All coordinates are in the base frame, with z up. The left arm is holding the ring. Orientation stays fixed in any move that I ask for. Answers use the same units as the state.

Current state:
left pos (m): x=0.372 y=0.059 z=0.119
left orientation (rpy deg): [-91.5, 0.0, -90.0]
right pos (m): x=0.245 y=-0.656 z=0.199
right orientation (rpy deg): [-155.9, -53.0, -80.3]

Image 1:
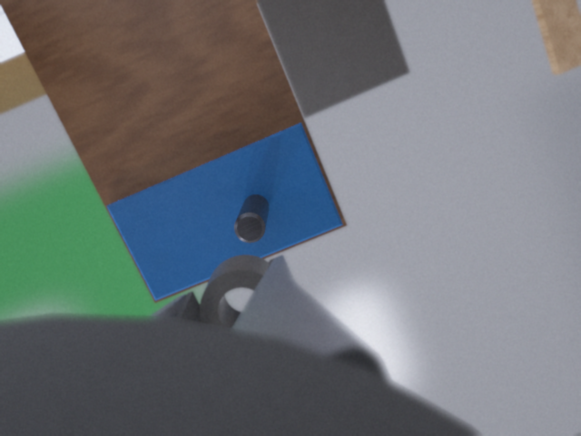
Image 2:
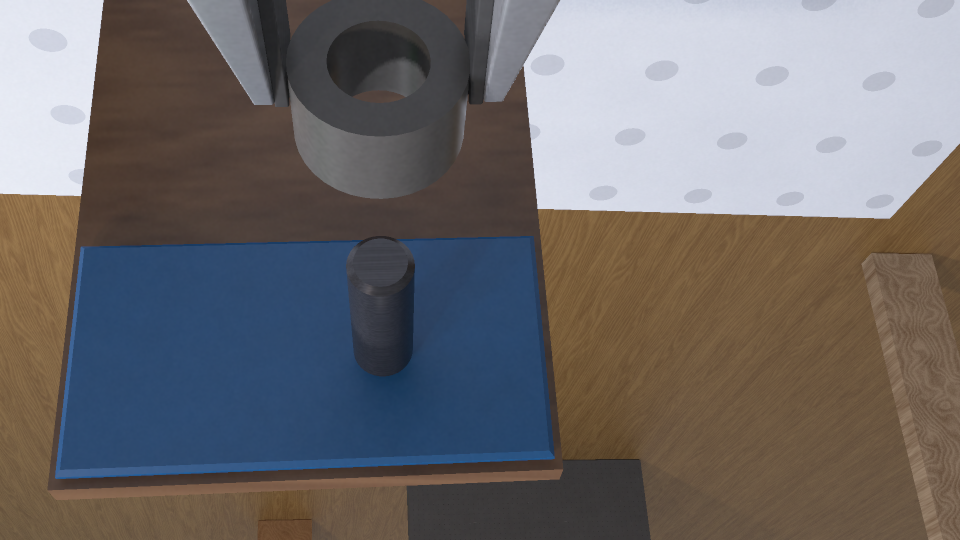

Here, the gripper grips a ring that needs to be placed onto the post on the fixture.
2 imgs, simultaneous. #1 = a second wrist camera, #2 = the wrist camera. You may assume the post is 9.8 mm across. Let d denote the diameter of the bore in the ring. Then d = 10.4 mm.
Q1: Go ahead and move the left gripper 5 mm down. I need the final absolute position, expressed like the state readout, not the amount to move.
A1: x=0.372 y=0.059 z=0.114
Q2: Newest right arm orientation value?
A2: [-155.9, -53.0, -80.3]
